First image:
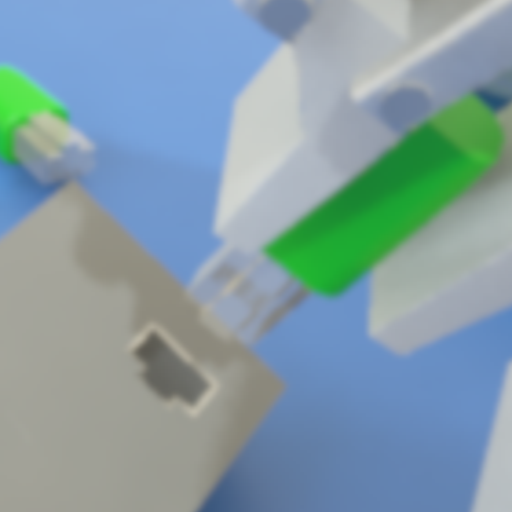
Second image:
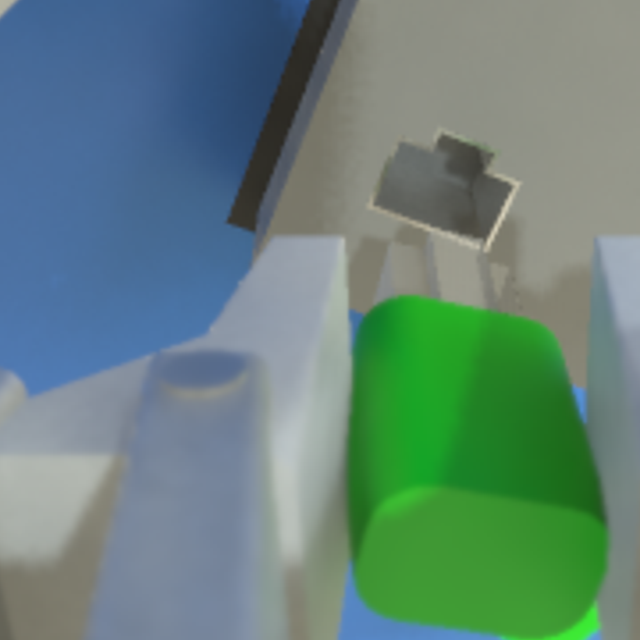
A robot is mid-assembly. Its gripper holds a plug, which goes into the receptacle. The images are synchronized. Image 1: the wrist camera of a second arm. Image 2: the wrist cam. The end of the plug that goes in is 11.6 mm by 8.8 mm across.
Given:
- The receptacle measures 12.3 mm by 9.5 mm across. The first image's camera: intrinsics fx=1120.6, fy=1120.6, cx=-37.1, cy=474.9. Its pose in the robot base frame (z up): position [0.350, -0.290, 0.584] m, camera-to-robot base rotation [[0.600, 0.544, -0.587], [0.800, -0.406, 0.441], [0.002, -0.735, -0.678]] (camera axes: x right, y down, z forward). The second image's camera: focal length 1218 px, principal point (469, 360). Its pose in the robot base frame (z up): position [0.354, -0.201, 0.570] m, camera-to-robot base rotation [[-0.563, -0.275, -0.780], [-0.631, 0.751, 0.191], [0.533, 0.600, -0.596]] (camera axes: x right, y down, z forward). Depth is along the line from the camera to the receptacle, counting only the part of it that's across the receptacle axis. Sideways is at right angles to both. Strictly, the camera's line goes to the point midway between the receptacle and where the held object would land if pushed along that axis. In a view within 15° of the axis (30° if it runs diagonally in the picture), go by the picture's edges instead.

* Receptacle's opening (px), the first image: (172, 368)
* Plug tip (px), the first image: (223, 309)
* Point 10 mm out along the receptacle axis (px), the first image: (214, 330)
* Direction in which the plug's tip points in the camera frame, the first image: [-0.42, 0.45, 0.79]
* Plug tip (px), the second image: (441, 283)
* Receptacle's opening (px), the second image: (443, 194)
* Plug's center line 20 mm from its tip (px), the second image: (458, 397)
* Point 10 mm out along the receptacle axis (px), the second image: (451, 237)
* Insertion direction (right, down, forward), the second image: [-0.09, -0.51, 0.85]
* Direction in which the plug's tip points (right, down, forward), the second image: [-0.09, -0.51, 0.85]
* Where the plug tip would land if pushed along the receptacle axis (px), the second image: (434, 238)
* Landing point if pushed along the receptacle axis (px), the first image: (182, 347)

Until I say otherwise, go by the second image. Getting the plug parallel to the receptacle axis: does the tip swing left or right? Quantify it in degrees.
0.0 degrees

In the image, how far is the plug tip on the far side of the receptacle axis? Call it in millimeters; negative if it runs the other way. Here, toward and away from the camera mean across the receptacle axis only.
+4.5

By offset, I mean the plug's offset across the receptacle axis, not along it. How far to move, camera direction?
4.5 mm toward the camera.

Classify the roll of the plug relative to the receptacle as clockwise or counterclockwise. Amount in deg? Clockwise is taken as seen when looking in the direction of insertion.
8.6 degrees counterclockwise

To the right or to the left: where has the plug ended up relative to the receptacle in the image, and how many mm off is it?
To the left, 1.7 mm

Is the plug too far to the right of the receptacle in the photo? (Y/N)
N
